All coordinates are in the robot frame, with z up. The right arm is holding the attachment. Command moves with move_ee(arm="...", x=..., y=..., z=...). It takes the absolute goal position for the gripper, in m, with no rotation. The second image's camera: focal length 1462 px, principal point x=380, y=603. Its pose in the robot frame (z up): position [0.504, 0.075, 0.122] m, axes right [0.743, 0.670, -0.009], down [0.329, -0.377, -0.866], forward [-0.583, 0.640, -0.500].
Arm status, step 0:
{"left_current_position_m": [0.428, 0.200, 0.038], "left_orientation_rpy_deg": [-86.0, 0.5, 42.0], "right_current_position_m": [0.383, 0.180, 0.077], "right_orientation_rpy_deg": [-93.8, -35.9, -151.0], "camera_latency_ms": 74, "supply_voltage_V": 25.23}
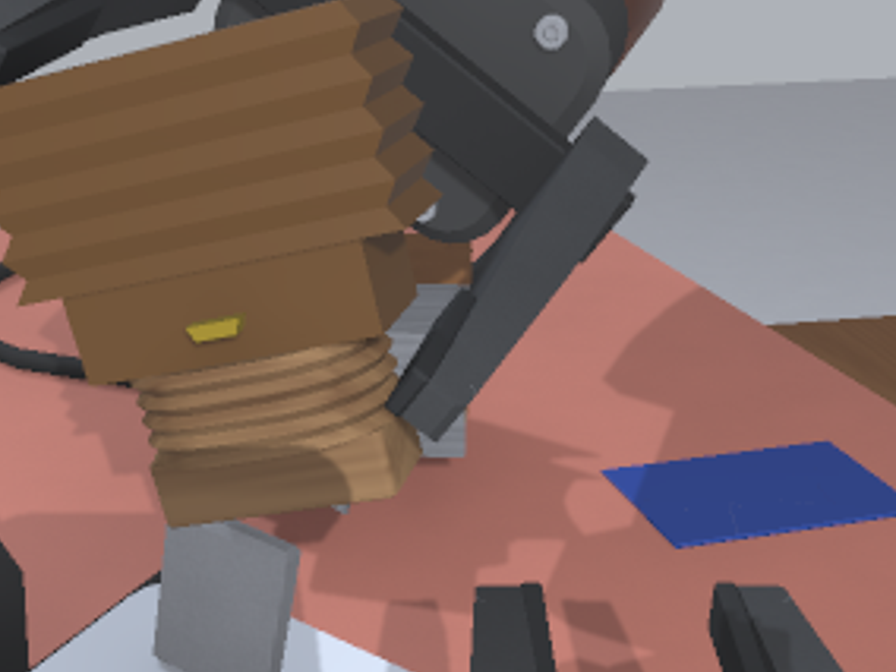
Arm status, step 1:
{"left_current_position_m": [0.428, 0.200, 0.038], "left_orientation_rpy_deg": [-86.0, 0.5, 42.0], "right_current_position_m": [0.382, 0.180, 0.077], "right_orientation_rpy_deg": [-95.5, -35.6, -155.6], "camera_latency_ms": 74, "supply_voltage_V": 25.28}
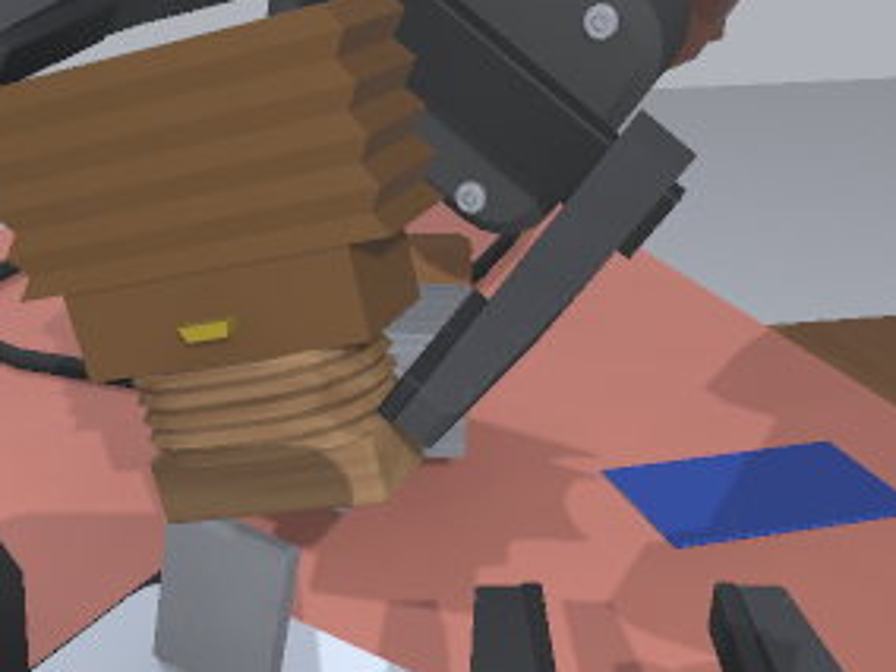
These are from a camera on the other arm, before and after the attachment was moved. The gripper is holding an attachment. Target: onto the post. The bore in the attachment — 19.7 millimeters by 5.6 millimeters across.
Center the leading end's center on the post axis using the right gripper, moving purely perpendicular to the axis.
move_ee(arm="right", x=0.373, y=0.180, z=0.079)
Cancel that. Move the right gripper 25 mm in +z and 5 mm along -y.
move_ee(arm="right", x=0.382, y=0.175, z=0.102)
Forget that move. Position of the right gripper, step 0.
[0.383, 0.180, 0.077]
